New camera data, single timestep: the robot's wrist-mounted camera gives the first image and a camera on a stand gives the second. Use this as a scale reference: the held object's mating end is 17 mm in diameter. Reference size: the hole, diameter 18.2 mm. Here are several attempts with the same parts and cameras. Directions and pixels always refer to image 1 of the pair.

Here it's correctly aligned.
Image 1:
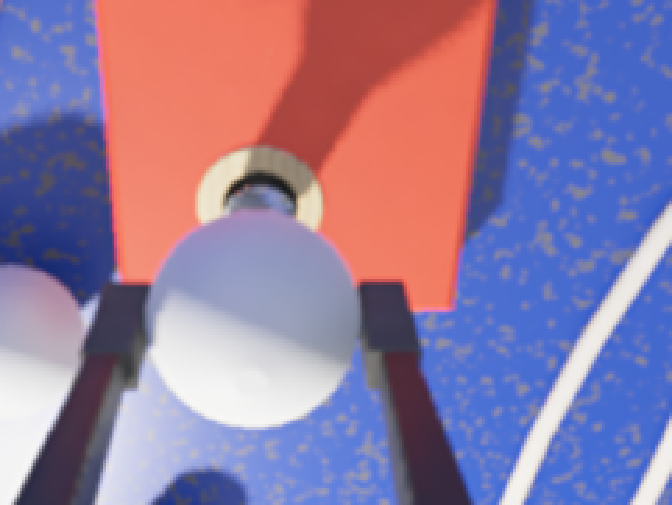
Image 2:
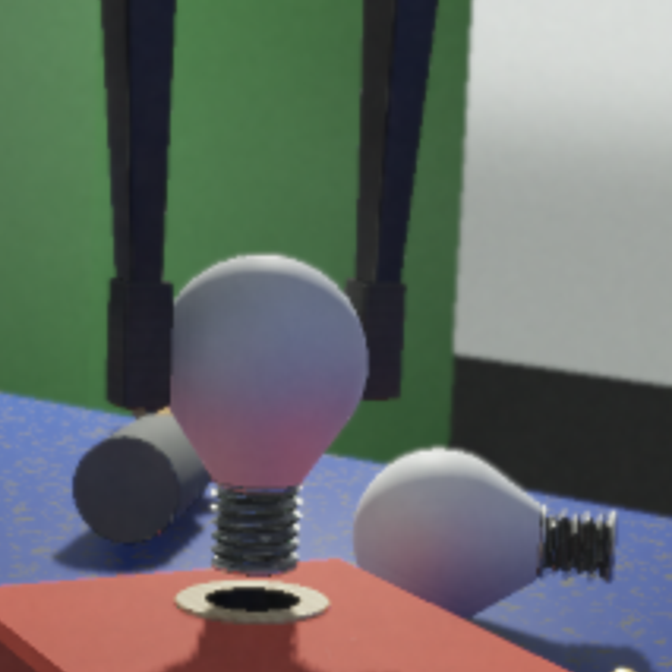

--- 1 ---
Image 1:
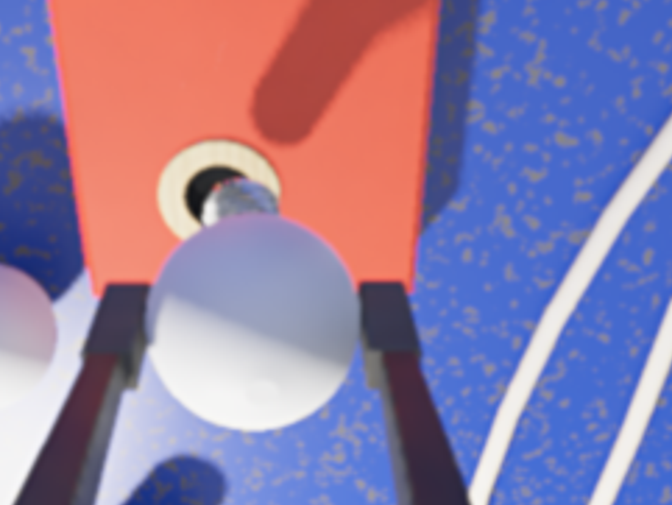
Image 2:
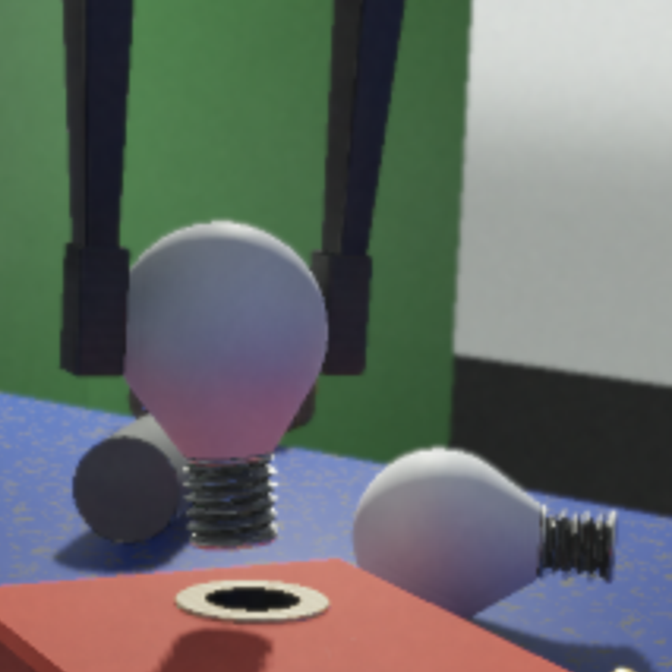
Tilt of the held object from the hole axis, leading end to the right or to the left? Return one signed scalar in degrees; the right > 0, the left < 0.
-5

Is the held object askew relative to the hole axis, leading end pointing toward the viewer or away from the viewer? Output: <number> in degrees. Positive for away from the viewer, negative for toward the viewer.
-3

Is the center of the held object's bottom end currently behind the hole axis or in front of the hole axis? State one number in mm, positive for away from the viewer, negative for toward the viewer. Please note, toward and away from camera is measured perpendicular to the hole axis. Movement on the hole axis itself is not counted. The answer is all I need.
-3.9

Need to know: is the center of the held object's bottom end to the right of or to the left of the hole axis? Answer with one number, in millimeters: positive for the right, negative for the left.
5.5

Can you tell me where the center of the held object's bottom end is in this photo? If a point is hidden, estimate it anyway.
(242, 209)

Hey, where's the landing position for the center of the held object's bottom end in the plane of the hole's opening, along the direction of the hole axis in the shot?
(244, 185)

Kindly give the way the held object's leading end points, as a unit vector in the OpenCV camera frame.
[-0.10, -0.55, 0.83]

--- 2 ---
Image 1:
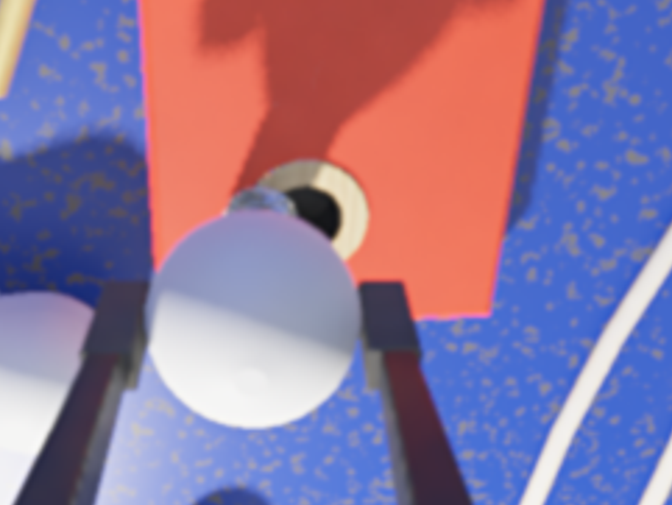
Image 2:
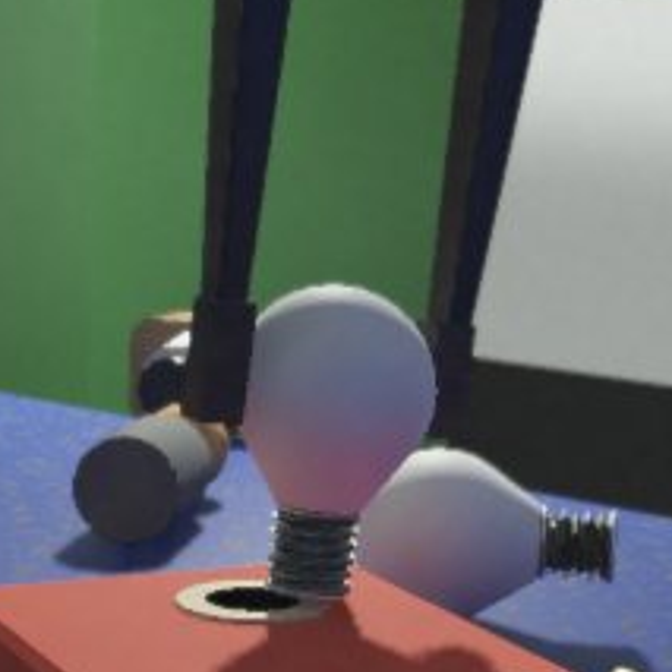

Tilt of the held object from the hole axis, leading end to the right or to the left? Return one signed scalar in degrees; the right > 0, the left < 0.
6

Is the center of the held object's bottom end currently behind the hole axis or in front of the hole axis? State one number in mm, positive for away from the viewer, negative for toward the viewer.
-3.5

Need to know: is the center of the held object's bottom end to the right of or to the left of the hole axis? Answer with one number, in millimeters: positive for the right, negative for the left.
-10.0

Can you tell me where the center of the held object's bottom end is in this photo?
(259, 218)

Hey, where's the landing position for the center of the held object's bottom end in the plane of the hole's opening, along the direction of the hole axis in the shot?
(259, 216)

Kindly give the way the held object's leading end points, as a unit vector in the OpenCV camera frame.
[-0.01, -0.48, 0.88]

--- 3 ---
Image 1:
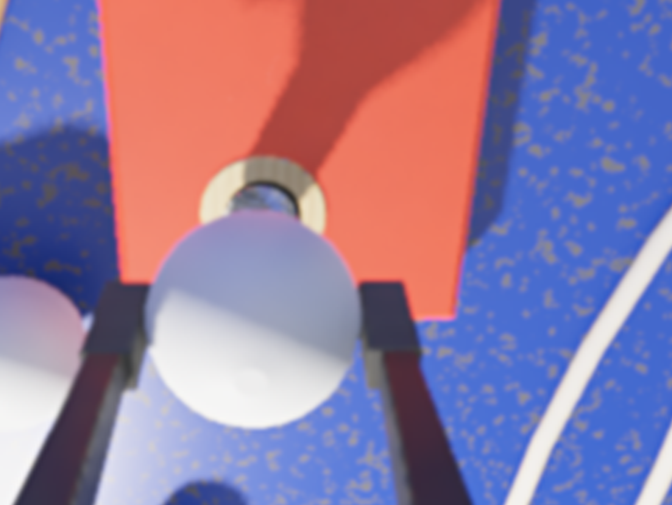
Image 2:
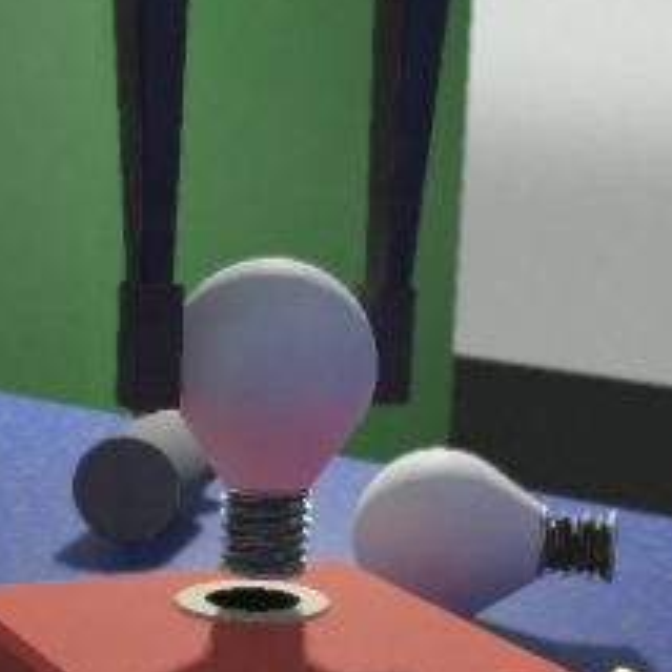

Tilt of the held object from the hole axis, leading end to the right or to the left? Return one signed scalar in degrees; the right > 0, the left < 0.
1

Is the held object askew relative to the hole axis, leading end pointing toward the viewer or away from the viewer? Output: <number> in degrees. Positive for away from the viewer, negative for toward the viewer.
-1

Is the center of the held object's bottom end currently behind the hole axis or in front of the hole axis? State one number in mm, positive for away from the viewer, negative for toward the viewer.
-2.0

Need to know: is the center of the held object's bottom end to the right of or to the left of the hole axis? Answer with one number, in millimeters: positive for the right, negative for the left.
-0.9

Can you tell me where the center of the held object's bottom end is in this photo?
(259, 218)

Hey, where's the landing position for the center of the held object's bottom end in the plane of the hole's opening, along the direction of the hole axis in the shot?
(259, 207)

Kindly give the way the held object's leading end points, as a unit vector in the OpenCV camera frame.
[-0.01, -0.48, 0.88]
